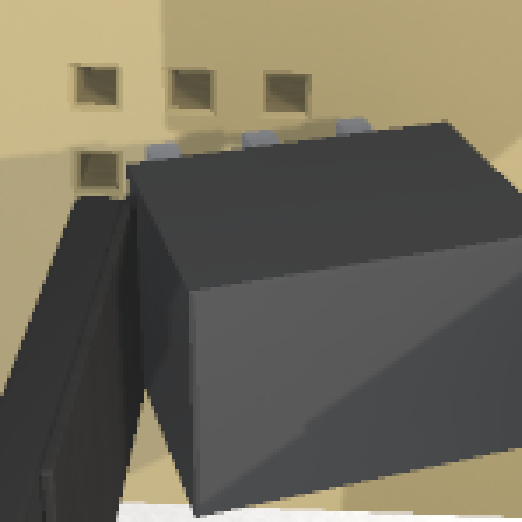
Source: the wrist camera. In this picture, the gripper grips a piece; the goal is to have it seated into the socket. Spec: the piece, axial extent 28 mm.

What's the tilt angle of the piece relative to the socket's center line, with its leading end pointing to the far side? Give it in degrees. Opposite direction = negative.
5
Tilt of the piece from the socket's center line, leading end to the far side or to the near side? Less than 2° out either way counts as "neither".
Far side
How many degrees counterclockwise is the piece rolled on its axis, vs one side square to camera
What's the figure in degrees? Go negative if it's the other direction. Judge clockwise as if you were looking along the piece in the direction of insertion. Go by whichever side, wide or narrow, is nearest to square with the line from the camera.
-29
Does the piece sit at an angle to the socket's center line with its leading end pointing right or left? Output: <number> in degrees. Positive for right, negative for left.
-20
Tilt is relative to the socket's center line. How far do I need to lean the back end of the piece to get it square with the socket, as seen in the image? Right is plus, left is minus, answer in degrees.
-20°
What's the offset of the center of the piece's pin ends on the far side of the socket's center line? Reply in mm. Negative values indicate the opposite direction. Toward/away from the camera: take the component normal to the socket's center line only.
1
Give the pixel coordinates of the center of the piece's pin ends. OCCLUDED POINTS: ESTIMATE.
(257, 188)
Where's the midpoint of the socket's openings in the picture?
(189, 134)
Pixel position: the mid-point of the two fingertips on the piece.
(337, 303)
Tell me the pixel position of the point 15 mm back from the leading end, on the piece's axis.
(315, 276)
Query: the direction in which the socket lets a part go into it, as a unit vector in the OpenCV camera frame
[0.01, -0.41, 0.91]
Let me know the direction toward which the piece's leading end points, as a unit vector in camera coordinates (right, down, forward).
[-0.33, -0.37, 0.87]
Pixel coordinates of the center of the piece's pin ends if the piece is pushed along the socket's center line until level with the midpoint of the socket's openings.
(261, 158)
